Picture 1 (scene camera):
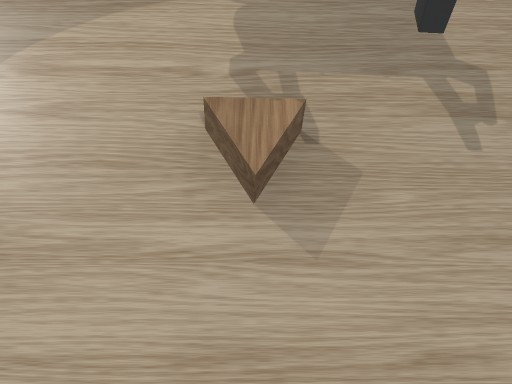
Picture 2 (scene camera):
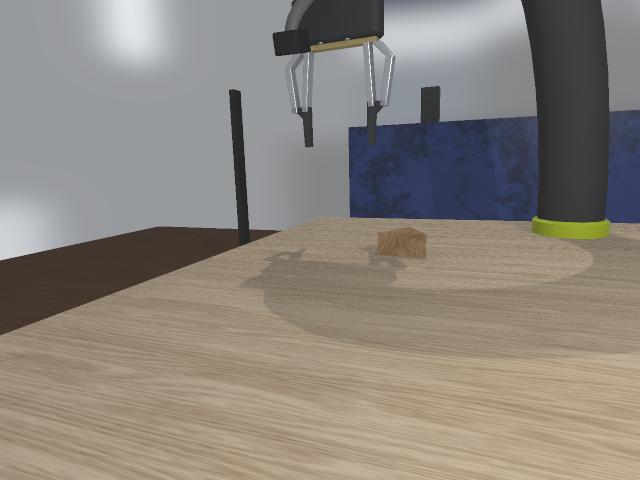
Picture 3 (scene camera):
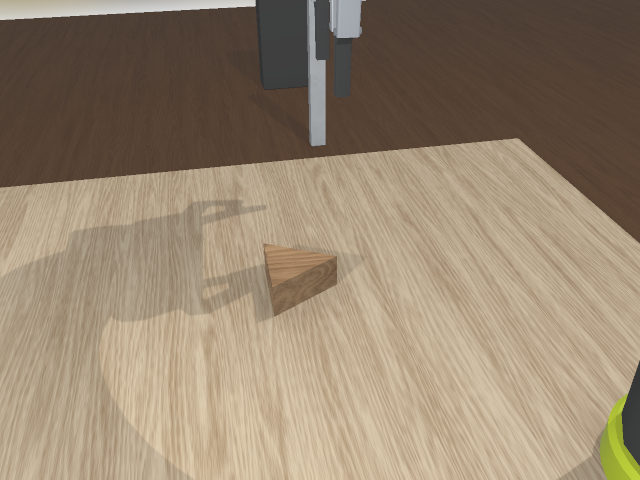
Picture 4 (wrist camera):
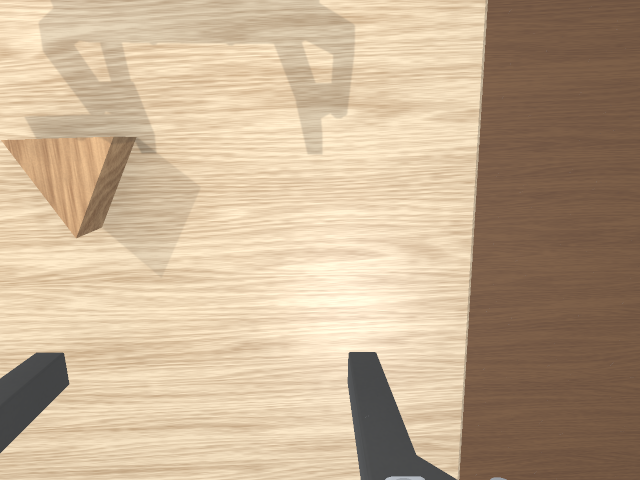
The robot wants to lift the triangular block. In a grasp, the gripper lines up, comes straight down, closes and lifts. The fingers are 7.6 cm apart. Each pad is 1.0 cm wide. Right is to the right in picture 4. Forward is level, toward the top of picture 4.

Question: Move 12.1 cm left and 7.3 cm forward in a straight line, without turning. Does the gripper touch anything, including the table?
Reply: No.
